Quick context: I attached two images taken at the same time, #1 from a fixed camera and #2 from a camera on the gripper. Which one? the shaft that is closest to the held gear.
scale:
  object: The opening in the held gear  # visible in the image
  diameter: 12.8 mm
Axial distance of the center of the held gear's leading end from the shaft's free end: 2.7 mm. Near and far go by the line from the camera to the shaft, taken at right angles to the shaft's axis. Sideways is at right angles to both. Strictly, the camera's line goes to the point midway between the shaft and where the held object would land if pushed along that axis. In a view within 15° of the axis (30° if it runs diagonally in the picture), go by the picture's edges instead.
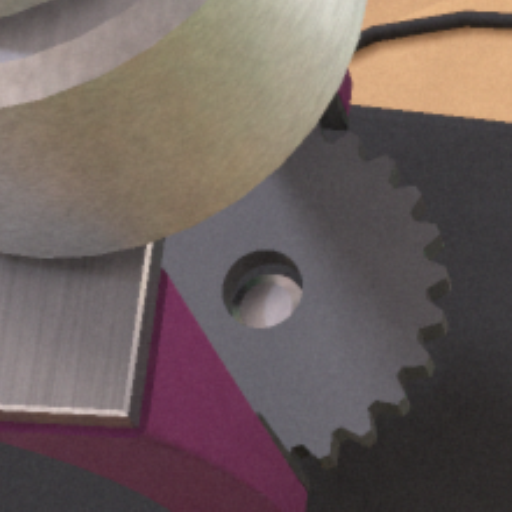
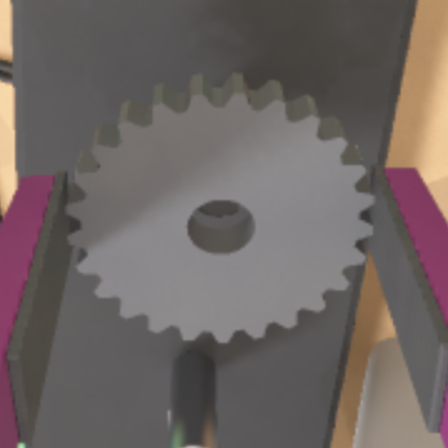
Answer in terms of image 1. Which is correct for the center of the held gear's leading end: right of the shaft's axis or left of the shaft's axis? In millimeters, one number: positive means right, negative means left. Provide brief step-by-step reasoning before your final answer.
Leading end at [270, 302], shaft at [266, 307]
Gap along the axis ≈ 2.7 mm
Pushed straight on, it lands at [273, 307]
Its miss has a component of 6.7 px right
Scale that way ≈ 6.33 px/mm
Offset = 6.7 / 6.33 = 1.1 mm
=> 1.1
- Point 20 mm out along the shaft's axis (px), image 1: [242, 268]
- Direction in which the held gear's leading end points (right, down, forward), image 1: [0.09, 0.42, 0.90]
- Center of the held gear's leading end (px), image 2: [219, 202]
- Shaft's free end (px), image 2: [220, 198]
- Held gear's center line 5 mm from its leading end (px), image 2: [220, 220]
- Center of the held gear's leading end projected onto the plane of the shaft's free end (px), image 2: [219, 193]
